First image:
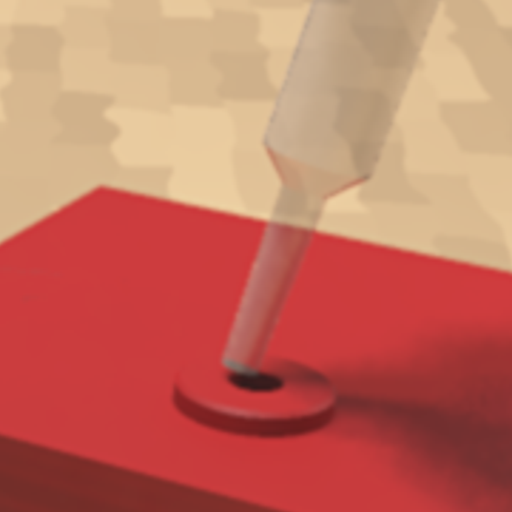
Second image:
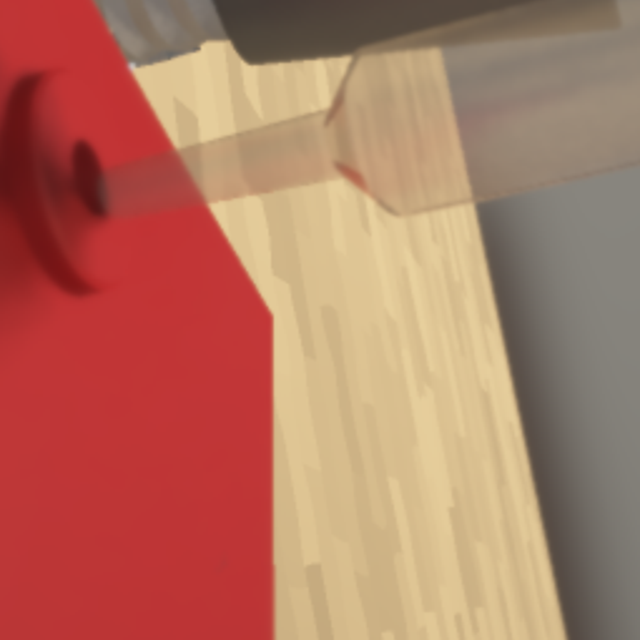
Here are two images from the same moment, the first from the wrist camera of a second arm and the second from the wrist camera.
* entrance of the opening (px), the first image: (255, 381)
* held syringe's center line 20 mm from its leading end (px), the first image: (315, 163)
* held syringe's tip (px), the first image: (239, 366)
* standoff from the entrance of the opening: 1.0 mm

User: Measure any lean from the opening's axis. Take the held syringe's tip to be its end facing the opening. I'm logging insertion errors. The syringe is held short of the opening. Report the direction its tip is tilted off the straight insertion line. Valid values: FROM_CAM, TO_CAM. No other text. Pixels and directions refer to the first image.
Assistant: TO_CAM

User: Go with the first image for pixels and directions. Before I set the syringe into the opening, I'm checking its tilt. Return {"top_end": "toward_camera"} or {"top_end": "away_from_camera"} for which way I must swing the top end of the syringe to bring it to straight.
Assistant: {"top_end": "toward_camera"}

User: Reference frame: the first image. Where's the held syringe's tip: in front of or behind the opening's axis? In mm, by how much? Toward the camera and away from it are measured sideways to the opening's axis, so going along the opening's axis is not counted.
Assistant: 0.7 mm behind
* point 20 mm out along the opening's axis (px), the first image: (283, 175)

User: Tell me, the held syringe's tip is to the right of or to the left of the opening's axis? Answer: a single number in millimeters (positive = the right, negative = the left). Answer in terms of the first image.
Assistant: -1.7

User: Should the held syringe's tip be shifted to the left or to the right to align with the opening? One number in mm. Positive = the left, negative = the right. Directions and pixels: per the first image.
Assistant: -1.7
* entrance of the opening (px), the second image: (89, 177)
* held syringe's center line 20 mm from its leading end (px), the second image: (379, 133)
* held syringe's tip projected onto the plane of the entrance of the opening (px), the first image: (237, 377)

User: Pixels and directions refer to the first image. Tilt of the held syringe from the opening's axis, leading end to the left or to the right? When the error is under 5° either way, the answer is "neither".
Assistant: left

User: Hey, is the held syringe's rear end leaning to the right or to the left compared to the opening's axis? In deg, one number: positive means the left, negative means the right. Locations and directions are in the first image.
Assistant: -12.7
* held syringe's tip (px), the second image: (114, 193)
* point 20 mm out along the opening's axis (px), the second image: (378, 104)
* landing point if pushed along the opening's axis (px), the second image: (101, 196)
